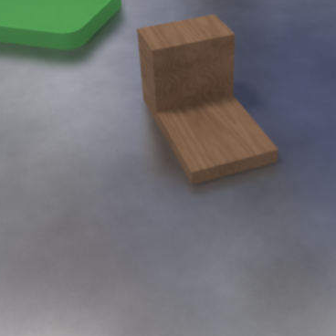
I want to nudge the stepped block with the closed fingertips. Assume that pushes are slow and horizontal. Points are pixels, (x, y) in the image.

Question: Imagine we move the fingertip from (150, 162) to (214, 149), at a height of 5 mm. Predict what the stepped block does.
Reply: It slides, and turns counterclockwise by about 30° (seen from above).
